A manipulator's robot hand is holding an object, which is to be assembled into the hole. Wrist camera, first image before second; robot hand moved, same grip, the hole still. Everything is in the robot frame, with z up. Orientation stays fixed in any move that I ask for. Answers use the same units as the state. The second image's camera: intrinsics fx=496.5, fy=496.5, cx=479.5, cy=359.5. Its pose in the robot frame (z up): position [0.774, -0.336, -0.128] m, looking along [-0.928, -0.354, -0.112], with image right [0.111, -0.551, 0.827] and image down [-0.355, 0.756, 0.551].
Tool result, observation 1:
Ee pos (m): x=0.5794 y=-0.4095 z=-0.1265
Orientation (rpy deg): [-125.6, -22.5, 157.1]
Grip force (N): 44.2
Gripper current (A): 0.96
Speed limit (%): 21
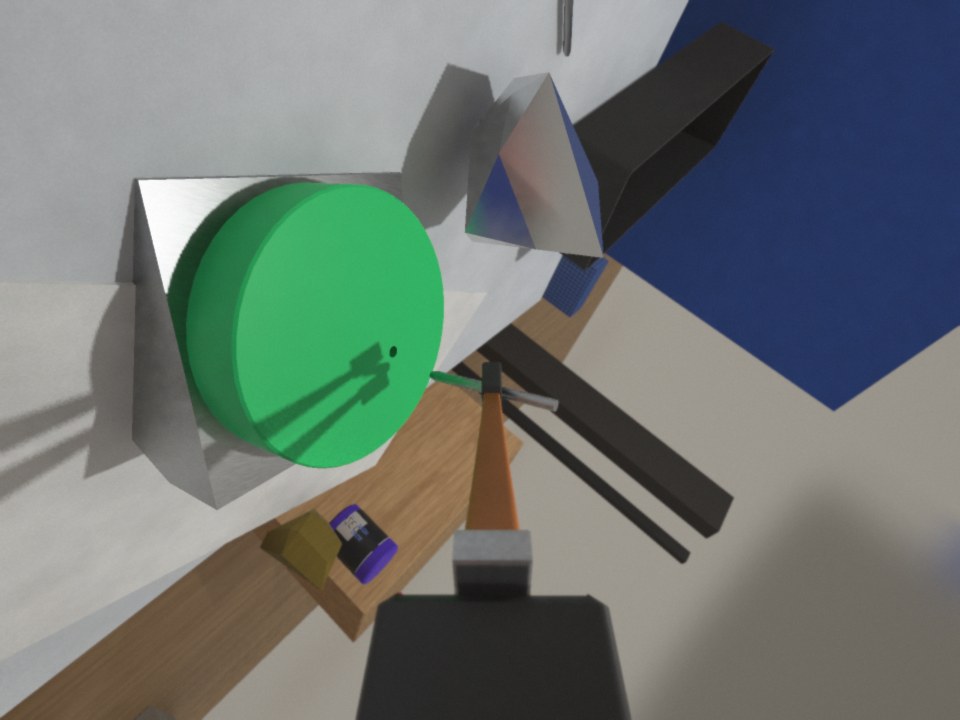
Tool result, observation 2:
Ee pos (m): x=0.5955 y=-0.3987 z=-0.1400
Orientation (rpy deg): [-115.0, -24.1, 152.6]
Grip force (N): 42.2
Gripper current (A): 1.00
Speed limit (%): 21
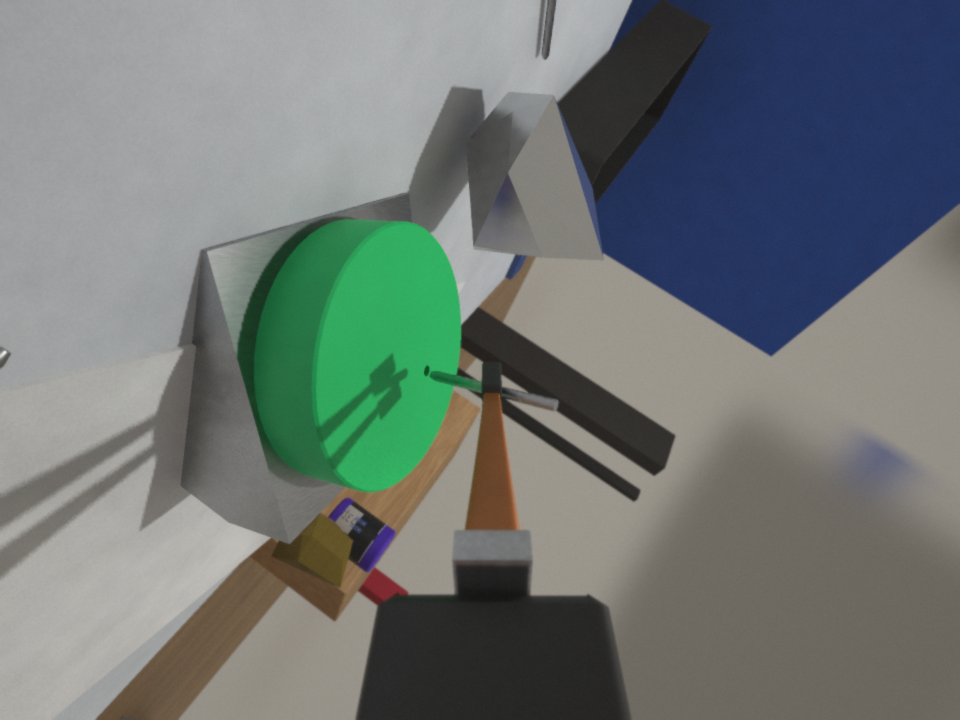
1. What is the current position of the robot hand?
x=0.5955 y=-0.3987 z=-0.1400

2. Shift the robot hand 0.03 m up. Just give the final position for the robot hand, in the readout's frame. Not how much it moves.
x=0.5955 y=-0.3987 z=-0.1100
